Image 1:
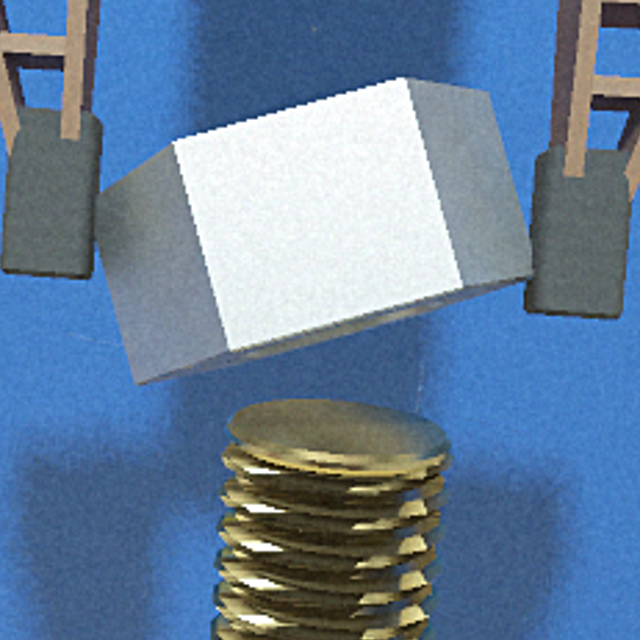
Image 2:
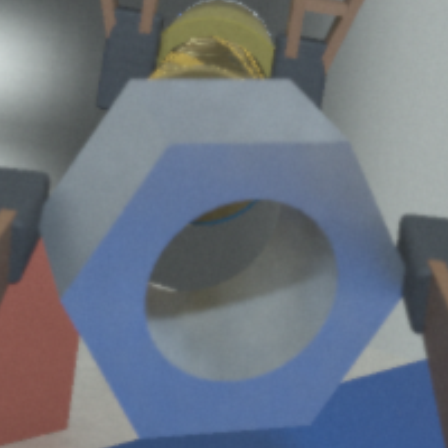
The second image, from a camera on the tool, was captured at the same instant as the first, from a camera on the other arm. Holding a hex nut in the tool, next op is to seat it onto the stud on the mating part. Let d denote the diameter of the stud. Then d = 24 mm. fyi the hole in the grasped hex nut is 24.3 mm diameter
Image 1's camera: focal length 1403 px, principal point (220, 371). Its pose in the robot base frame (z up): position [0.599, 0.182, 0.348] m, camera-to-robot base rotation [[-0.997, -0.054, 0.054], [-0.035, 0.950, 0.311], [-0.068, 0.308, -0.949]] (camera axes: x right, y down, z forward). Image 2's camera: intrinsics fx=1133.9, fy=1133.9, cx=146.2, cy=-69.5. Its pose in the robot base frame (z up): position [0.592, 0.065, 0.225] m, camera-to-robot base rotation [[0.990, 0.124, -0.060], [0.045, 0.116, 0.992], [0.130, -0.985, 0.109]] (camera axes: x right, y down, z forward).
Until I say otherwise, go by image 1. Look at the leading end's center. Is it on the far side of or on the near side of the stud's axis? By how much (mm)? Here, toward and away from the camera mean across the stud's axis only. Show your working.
Leading end at (336, 332), stud at (339, 425)
Gap along the axis ≈ 8.2 mm
Pushed straight on, it lands at (330, 407)
Its miss has a component of 17.7 px to the far side
Scale that way ≈ 2.36 px/mm
Offset = 17.7 / 2.36 = 7.5 mm
Answer: far side, 7.5 mm
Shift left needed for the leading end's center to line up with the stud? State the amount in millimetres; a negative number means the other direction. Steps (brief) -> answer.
Leading end at (336, 332), stud at (339, 425)
Gap along the axis ≈ 8.2 mm
Pushed straight on, it lands at (330, 407)
Its miss has a component of 10.1 px left
Scale that way ≈ 9.58 px/mm
Offset = 10.1 / 9.58 = 1.1 mm
Answer: -1.1
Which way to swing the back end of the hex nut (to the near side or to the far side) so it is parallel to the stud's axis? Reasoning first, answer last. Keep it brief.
If it were straight, the hex nut would be seen about 79° from end-on
It's seen about 92° from end-on
Its back end leans 92 - 79 = 13° to the far side, so its leading end points to the near side
Answer: near side
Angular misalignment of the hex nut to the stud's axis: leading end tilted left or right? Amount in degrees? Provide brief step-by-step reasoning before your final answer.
Leading end at (336, 332)
20 mm back along its center line: (287, 151)
If it were straight, that would be at (352, 141)
The difference has a component of 65.8 px left
At about 9.57 px/mm, that's 65.8 / 9.57 = 6.9 mm
Its back end leans asin(6.9 / 20) = 20° that way, so its leading end points right
Answer: right, 20°
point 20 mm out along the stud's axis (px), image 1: (355, 230)
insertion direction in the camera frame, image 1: [-0.06, 0.97, 0.22]
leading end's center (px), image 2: (196, 211)
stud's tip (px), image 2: (199, 146)
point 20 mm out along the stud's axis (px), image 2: (194, 171)
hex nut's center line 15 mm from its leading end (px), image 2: (229, 268)
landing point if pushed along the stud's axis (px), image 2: (198, 198)
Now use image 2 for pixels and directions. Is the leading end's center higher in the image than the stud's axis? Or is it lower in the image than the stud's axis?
lower
